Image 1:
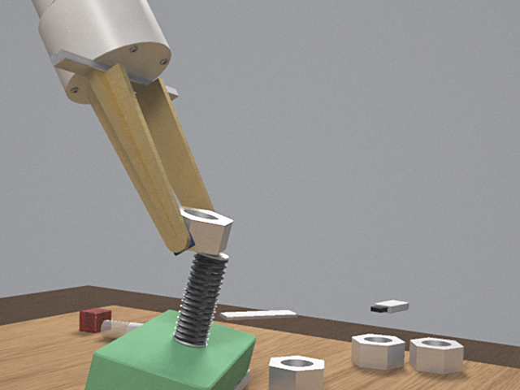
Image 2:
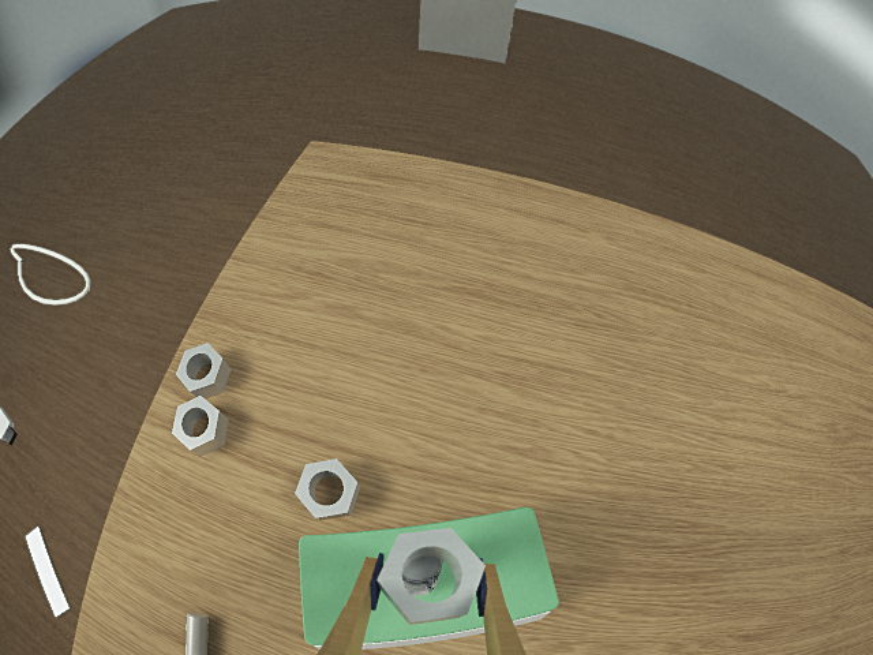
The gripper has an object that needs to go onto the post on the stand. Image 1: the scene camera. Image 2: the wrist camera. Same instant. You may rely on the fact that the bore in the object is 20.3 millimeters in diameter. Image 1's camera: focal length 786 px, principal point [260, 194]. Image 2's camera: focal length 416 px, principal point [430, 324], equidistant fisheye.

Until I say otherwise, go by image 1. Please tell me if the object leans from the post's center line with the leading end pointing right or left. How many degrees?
1° right
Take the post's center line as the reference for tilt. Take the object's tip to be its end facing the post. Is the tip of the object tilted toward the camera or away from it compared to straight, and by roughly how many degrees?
Away from the camera, 4°
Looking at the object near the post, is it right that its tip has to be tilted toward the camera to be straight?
Yes
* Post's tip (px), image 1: [212, 253]
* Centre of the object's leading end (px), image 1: [194, 244]
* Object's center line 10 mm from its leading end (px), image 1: [198, 227]
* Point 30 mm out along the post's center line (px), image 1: [226, 200]
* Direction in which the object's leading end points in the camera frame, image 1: [-0.24, 0.96, 0.14]
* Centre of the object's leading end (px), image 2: [428, 581]
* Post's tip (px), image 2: [417, 557]
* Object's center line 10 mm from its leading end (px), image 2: [430, 577]
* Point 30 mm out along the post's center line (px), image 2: [416, 539]
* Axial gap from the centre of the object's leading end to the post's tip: 2 mm
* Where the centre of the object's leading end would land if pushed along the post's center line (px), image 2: [427, 582]
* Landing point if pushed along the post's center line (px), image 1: [193, 248]
